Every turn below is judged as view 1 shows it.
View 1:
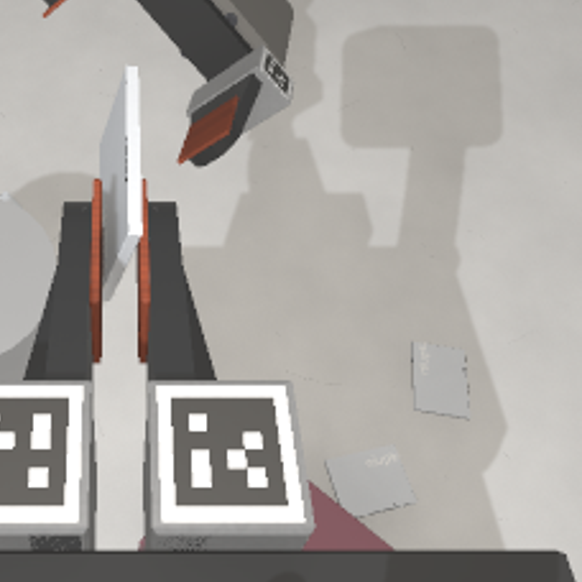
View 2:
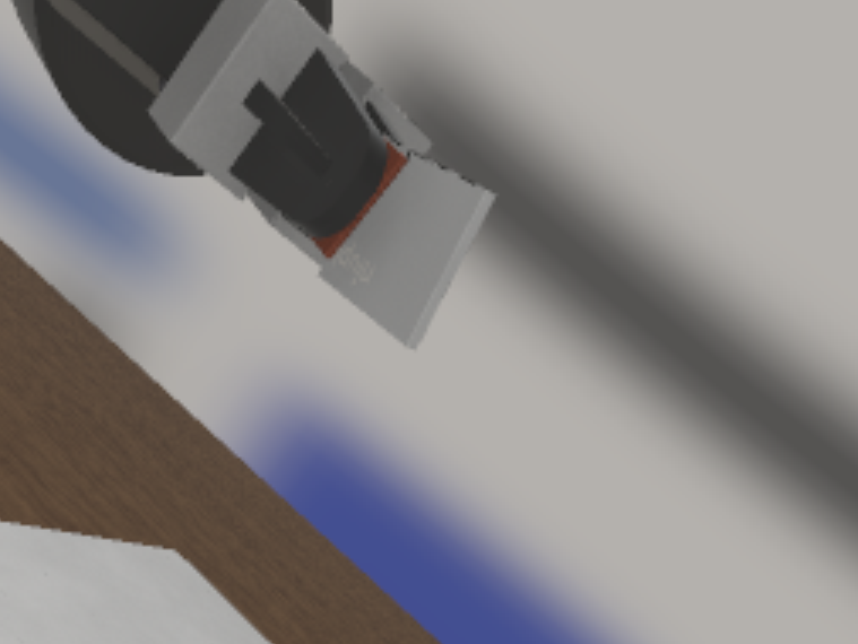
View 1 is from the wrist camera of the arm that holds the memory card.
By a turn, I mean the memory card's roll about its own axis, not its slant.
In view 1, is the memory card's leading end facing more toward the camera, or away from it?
away
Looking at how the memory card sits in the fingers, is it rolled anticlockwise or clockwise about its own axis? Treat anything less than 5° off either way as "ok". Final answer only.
clockwise
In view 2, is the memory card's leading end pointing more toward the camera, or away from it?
toward
